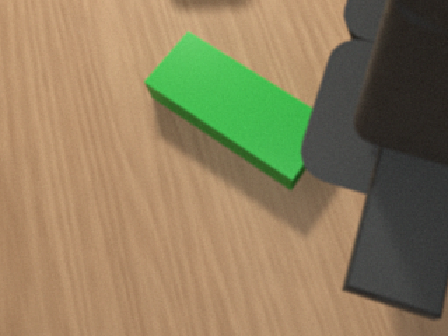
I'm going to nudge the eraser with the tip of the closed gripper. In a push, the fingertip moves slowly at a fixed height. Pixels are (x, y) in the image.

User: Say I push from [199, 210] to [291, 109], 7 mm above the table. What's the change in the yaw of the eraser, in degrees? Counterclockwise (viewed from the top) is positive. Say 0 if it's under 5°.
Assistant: 47
